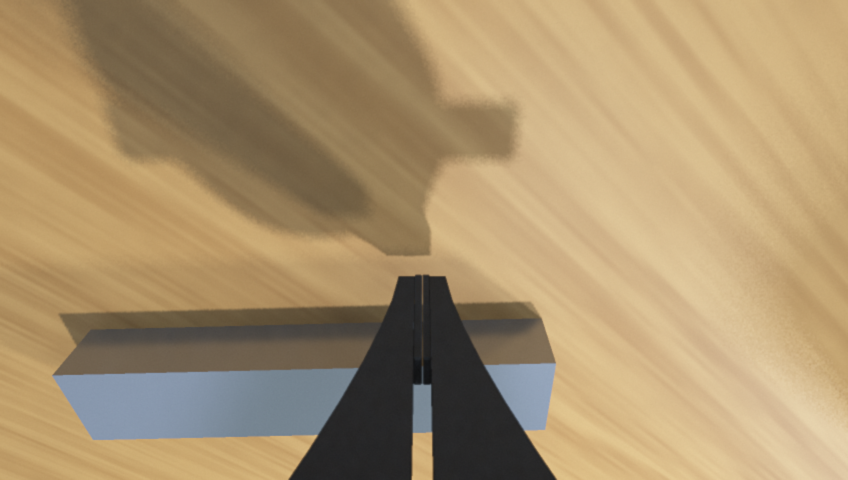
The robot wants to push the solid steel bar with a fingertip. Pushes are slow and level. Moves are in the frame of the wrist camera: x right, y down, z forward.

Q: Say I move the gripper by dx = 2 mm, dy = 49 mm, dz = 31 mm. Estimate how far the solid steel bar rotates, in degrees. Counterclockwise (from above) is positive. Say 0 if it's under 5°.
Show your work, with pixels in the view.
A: The push goes from [422, 286] to [427, 409].
In the view, it goes mostly down.
The center of mass is at [316, 379]. Projected to the push's height, it's at [314, 388].
The push's line passes right of the center of mass.
Pushing down, right of the center of mass, turns it clockwise.
Answer: -22

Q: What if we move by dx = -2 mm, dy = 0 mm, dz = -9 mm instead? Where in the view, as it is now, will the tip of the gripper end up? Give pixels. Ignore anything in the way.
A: [413, 289]

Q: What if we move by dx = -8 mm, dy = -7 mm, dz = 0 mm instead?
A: [397, 262]
